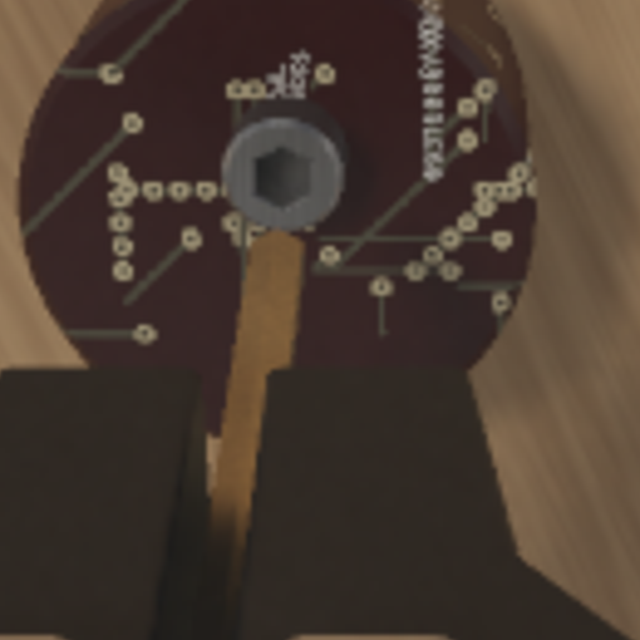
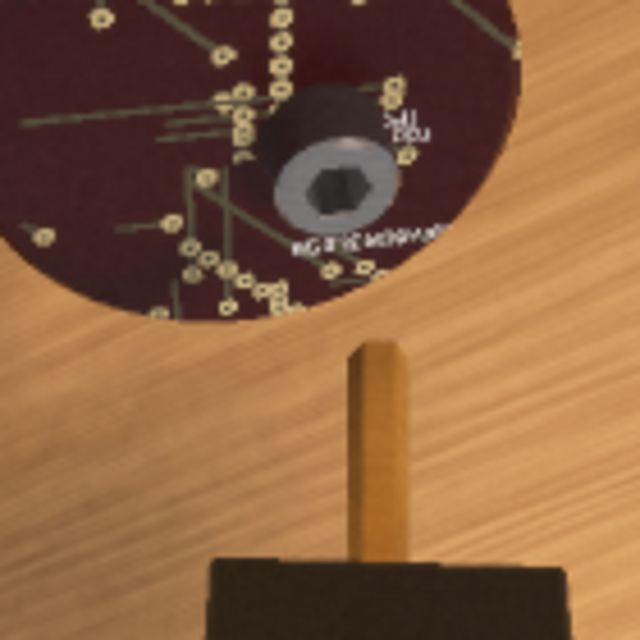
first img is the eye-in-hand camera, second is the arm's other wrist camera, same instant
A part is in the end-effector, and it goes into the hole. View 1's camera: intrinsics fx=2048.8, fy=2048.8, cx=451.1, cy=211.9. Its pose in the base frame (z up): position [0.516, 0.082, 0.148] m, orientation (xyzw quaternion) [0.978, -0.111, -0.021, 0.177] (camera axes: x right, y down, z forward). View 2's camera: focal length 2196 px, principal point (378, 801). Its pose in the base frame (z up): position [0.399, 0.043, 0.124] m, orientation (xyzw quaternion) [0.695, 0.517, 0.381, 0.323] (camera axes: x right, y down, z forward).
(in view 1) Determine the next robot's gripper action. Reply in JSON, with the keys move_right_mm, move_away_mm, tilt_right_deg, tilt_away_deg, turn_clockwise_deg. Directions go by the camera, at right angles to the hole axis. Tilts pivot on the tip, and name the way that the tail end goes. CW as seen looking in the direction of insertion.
{"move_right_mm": -0.8, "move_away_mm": 0.1, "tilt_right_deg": -3, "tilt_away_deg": -11, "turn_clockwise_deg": 0}
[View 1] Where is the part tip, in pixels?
(277, 251)
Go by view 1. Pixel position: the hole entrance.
(281, 178)
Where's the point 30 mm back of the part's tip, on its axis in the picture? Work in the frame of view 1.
(229, 616)
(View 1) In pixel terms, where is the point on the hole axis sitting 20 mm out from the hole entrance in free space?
(251, 302)
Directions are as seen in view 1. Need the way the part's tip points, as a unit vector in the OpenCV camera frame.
[0.00, -0.53, 0.85]
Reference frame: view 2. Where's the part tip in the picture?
(378, 355)
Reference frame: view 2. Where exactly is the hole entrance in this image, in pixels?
(338, 192)
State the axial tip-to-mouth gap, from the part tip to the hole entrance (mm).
12.4 mm
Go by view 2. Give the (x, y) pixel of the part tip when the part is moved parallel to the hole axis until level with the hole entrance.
(337, 202)
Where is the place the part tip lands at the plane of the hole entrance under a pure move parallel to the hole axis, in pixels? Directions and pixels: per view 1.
(294, 179)
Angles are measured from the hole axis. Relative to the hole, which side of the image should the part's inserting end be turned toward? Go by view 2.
Left
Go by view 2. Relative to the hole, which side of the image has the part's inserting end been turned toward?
Right
